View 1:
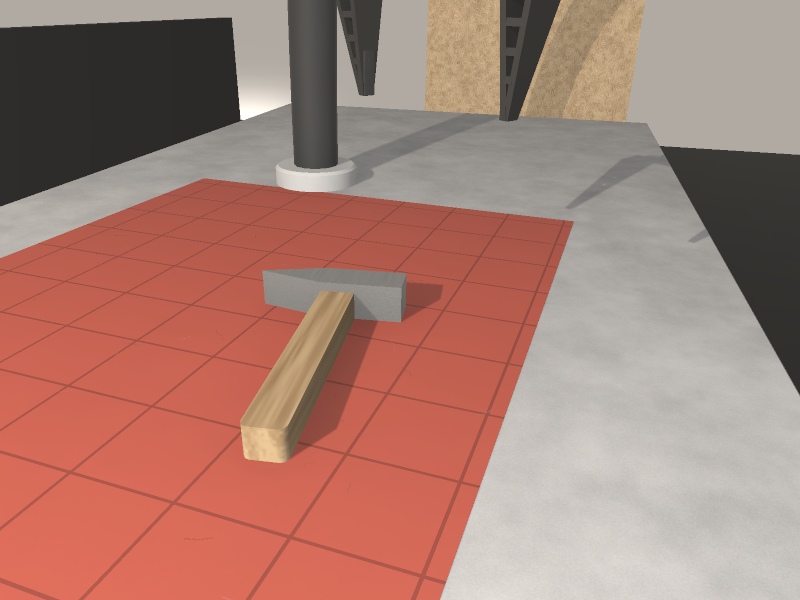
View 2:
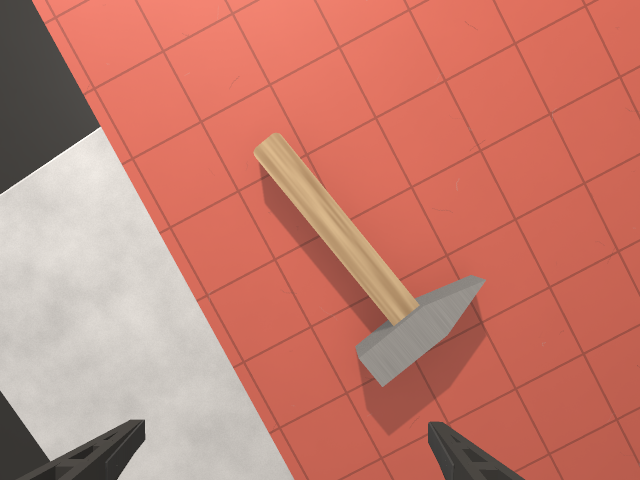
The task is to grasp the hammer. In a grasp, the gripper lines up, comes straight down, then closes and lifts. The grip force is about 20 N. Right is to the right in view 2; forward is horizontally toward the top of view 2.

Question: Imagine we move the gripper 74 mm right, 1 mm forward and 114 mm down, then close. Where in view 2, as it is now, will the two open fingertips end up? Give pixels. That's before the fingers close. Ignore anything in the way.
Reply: [343, 332] and [493, 333]

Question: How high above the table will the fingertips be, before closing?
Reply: 27 mm

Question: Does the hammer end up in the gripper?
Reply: No.
